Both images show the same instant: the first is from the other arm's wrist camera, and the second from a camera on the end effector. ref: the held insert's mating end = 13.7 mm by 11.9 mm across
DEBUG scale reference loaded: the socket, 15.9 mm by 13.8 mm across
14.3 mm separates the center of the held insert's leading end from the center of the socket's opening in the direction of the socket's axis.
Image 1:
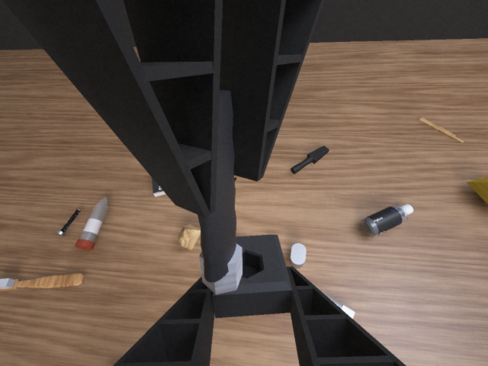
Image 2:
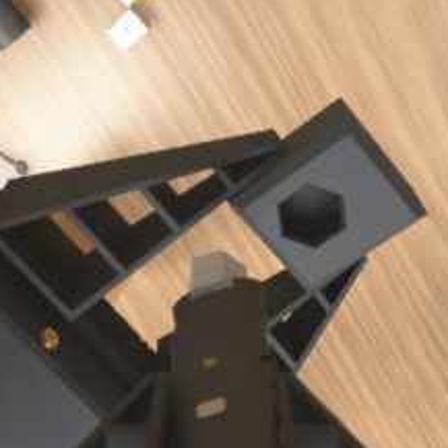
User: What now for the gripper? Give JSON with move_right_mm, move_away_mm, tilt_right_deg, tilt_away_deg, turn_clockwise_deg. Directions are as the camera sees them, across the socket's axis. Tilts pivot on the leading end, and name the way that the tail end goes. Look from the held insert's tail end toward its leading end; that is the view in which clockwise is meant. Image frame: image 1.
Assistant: {"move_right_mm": 9.0, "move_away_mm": 21.2, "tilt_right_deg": -1, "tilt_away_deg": 0, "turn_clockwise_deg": -18}
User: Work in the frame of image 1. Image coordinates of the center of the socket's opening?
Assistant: [245, 263]
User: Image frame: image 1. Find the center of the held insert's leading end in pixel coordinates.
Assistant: [222, 279]
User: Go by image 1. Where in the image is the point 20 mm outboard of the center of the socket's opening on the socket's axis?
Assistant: [244, 225]
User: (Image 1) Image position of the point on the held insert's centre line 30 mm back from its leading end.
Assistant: [217, 202]
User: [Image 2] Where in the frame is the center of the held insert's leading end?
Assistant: [217, 274]
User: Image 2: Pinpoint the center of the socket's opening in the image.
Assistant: [311, 216]
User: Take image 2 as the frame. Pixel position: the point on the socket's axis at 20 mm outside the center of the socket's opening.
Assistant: [324, 262]
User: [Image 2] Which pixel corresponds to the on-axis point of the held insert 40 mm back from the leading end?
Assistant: [220, 409]
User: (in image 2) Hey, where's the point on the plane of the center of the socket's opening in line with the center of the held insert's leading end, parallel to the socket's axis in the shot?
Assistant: [217, 241]
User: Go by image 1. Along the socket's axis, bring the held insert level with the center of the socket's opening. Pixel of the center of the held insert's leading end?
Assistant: [225, 307]
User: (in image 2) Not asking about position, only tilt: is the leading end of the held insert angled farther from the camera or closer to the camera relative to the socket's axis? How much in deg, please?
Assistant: closer, 1°
